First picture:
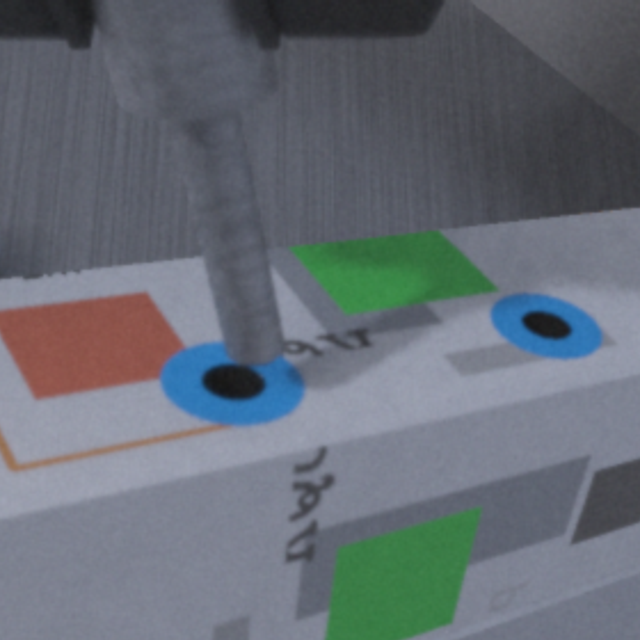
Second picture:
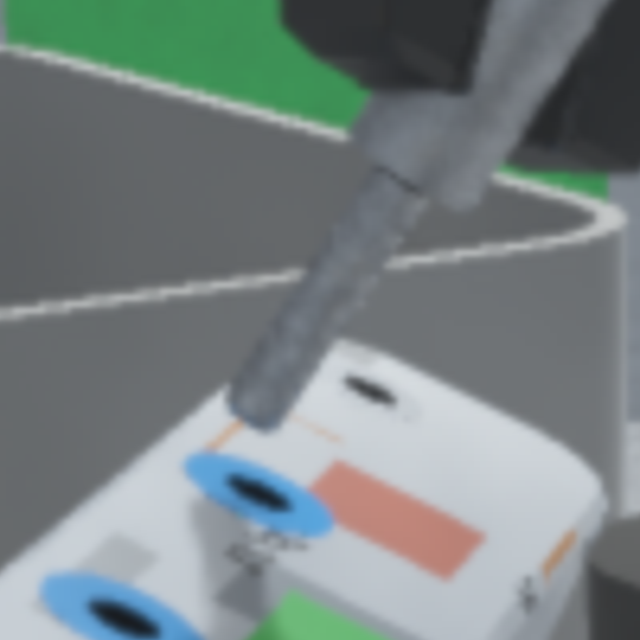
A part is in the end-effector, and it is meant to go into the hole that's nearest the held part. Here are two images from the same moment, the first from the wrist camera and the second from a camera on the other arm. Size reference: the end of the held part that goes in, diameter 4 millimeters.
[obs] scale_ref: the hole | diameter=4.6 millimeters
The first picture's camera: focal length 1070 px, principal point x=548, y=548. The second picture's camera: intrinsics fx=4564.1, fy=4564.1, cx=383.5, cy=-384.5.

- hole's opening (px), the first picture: x=234, y=382
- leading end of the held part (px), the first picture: x=257, y=355
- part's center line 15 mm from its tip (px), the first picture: x=210, y=140
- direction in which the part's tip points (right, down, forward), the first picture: [0.00, 0.73, 0.69]
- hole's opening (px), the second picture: x=258, y=494
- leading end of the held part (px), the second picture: x=245, y=420
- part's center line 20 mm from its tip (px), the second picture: x=424, y=146
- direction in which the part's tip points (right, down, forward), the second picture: [-0.55, 0.84, -0.01]
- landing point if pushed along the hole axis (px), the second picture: x=220, y=477
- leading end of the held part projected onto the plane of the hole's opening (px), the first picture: x=254, y=401
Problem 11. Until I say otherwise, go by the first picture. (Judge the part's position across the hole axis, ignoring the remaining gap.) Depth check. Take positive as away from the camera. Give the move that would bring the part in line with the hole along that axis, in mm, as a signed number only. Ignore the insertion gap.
+2.1
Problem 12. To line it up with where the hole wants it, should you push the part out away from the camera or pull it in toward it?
Push out
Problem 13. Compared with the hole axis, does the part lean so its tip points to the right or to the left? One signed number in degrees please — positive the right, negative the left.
13
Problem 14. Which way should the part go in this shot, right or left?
It should go left.
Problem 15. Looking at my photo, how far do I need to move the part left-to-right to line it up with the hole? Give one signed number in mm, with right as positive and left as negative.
-1.5 mm
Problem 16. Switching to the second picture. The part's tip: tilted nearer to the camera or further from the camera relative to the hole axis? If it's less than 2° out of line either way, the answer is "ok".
nearer
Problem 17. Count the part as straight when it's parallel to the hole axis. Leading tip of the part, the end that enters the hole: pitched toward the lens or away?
Toward the lens
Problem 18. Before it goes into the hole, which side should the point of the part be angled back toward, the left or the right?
It should be angled back toward the right.
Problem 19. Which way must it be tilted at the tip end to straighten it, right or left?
right
